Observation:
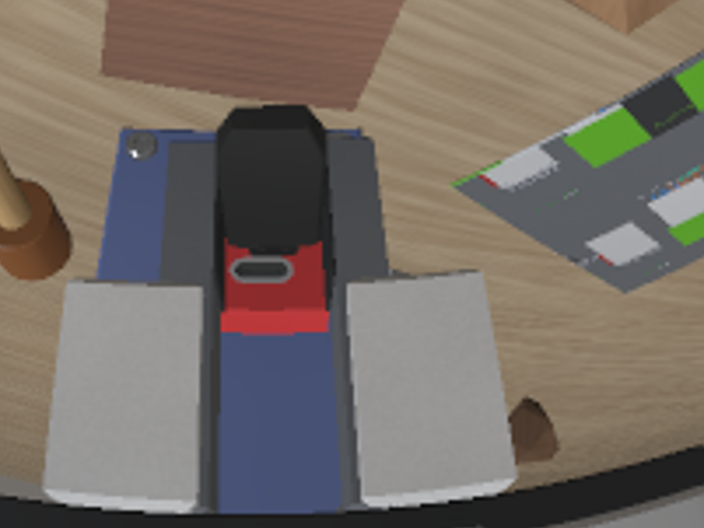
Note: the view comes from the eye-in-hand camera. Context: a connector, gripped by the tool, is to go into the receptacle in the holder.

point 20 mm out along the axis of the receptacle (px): (256, 216)

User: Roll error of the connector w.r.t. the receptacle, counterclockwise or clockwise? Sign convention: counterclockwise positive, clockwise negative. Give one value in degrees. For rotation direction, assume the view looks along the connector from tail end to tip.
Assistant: +2
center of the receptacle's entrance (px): (261, 270)
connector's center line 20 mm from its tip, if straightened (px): (270, 190)
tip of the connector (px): (273, 250)
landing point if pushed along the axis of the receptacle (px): (275, 267)
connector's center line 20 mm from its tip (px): (272, 196)

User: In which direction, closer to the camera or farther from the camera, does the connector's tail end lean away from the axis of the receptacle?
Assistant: closer

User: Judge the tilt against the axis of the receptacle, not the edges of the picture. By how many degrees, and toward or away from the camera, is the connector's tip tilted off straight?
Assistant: 3 degrees, away from the camera.
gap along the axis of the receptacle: 7.0 mm
